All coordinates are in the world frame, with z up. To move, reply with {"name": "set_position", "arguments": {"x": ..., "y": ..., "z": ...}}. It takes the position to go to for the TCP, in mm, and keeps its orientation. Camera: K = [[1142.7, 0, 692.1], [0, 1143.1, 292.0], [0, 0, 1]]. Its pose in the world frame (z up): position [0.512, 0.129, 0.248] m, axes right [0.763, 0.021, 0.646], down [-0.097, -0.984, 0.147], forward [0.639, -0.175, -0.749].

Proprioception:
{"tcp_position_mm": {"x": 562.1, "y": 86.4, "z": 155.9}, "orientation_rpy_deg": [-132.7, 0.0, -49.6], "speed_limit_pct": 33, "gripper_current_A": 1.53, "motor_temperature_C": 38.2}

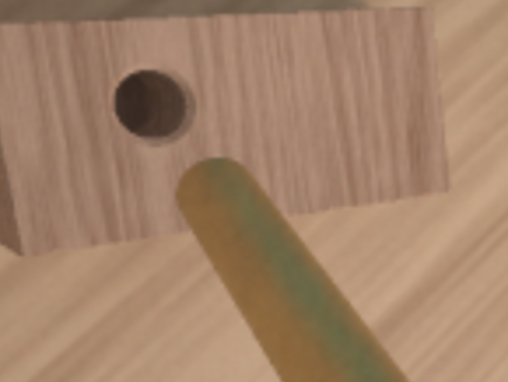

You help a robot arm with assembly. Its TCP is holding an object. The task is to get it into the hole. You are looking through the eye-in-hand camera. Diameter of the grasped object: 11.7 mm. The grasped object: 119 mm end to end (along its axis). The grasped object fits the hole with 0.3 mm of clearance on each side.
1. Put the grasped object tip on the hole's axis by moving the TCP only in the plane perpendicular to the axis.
{"name": "set_position", "arguments": {"x": 564.9, "y": 98.8, "z": 155.9}}
